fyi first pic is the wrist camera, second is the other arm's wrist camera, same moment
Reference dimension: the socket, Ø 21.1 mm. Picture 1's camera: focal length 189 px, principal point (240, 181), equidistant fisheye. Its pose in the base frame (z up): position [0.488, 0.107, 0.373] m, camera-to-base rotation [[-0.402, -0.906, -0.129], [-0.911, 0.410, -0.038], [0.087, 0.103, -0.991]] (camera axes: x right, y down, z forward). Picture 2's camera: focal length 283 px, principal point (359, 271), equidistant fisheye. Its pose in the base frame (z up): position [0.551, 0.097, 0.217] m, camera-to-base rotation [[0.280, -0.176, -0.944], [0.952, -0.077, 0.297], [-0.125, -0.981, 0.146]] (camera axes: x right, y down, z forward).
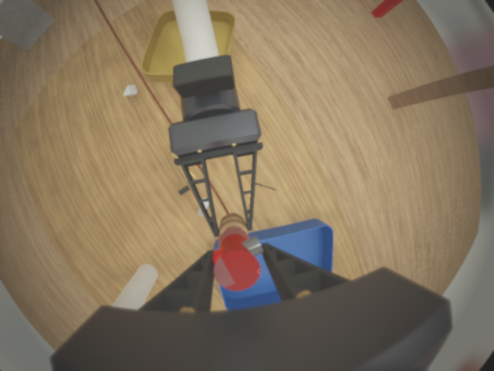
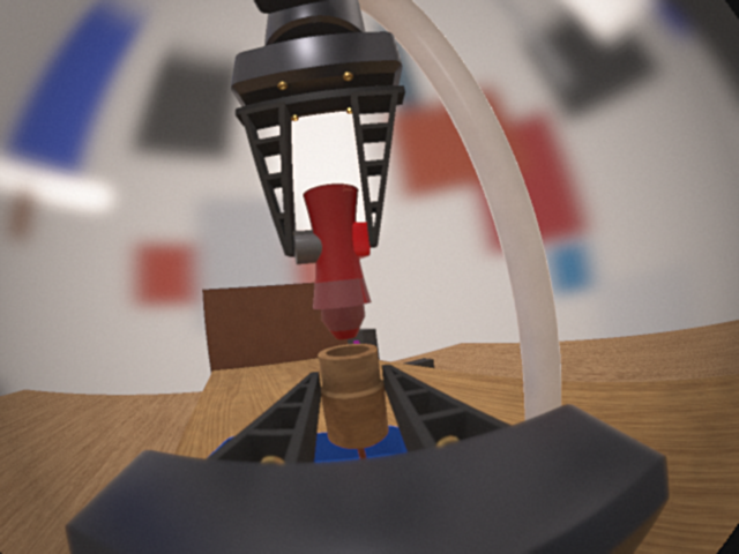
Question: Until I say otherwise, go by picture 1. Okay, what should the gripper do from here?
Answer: It's lined up and straight, so push it straight in.
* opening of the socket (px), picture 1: (233, 236)
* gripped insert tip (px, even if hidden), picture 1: (234, 238)
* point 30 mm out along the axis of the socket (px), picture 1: (234, 246)
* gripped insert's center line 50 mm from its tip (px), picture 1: (236, 258)
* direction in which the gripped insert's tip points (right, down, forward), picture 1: [-0.06, 0.00, 1.00]
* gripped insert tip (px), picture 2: (346, 337)
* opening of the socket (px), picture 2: (347, 350)
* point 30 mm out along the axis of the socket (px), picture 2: (340, 288)
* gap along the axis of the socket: 6.5 mm
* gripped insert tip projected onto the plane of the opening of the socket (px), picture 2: (347, 350)
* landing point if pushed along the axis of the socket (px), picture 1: (233, 236)
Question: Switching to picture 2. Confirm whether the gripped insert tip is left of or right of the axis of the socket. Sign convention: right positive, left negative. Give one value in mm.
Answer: 0.0
